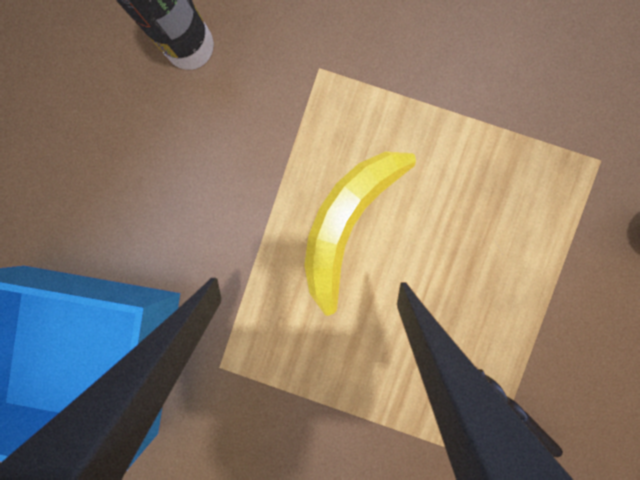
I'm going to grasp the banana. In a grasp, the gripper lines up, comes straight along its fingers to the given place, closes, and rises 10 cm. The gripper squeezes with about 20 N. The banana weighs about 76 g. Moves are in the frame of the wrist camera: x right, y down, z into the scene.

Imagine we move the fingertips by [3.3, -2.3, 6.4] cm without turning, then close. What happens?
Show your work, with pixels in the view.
Open fingertips: [289, 247] and [415, 249]
Their height above the table: 1.4 cm
Way in: clear.
The fingers overlap it by 1.8 cm from their tips.
Width at the pads: 3.1 cm
Once gripped, the pads press on it about 10° from head-on.
Weight: about 76 g
Center of mass: [345, 221]
The pads can hold that.
Answer: It's held firmly, and lifts cleanly.
